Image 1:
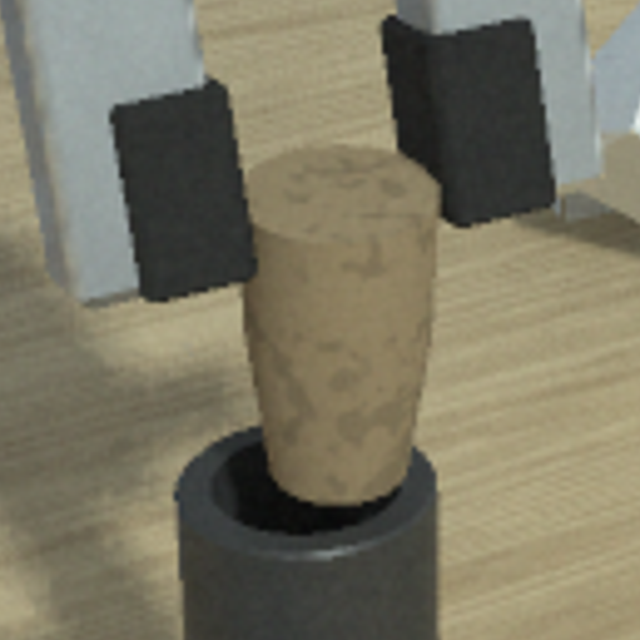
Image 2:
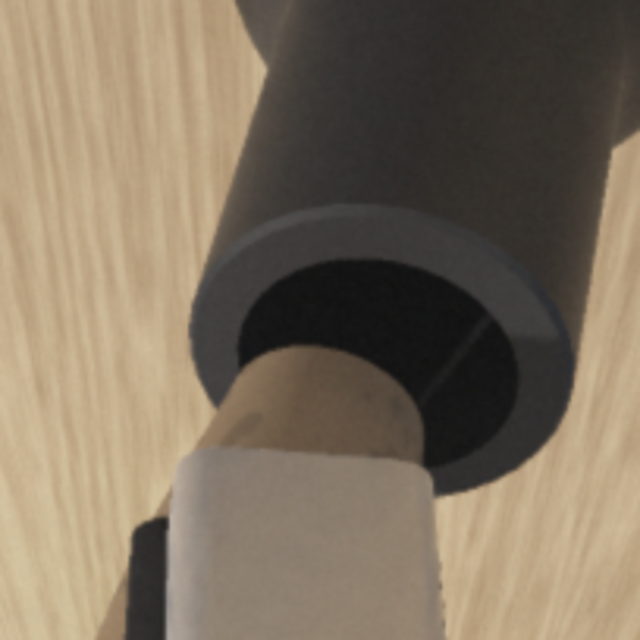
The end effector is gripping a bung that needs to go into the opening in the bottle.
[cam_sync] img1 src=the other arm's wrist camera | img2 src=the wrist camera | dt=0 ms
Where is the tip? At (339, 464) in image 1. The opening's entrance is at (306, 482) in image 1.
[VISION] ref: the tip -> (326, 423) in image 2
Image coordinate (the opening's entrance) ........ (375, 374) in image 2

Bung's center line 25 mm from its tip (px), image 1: (338, 206)
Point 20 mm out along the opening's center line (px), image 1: (298, 274)
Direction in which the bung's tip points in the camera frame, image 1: [-0.04, 0.88, 0.47]
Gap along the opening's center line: 2.4 mm
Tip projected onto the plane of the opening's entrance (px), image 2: (334, 393)
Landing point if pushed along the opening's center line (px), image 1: (340, 488)

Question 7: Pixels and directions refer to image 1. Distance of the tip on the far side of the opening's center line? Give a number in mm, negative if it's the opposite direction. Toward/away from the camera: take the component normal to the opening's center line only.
-1.3

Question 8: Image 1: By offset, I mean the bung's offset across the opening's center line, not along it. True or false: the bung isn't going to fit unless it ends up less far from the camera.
False

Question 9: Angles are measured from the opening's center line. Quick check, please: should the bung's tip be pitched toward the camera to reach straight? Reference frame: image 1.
Yes

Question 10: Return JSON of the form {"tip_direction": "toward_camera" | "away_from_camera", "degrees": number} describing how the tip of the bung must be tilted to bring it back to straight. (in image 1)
{"tip_direction": "toward_camera", "degrees": 3.0}
